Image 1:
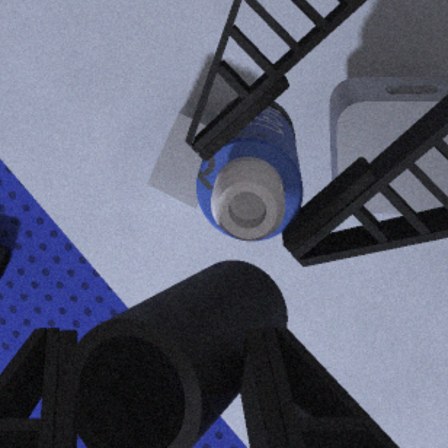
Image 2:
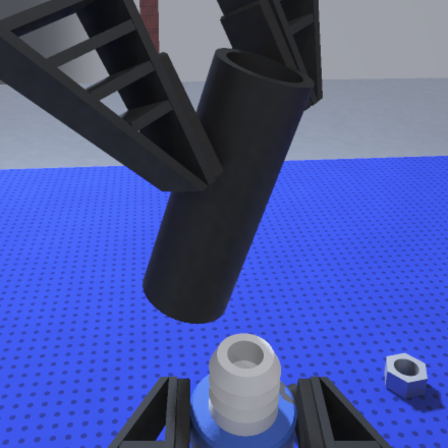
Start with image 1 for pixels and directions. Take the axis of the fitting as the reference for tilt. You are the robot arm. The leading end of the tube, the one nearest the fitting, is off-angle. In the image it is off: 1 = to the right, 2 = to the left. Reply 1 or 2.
1
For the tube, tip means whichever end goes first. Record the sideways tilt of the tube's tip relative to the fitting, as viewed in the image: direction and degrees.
Right, 14°
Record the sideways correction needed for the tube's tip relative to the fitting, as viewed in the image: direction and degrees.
Left, 14°
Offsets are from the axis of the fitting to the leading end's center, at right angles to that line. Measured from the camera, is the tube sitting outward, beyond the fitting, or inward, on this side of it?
Outward
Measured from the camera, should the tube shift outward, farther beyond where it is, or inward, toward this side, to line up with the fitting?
Inward
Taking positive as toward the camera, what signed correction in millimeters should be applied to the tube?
+17.3 mm
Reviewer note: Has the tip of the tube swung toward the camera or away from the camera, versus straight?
The tip has swung 10° away from the camera.
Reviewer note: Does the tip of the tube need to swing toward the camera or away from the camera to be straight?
The tip needs to swing 10° toward the camera.
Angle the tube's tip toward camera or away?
toward
